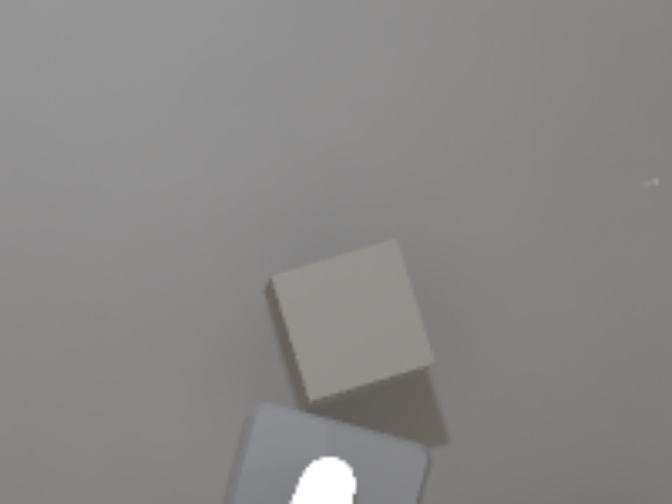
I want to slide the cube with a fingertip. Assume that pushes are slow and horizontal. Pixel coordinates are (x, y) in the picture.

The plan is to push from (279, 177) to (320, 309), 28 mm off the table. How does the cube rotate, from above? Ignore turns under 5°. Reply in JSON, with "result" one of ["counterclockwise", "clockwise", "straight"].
{"result": "counterclockwise"}
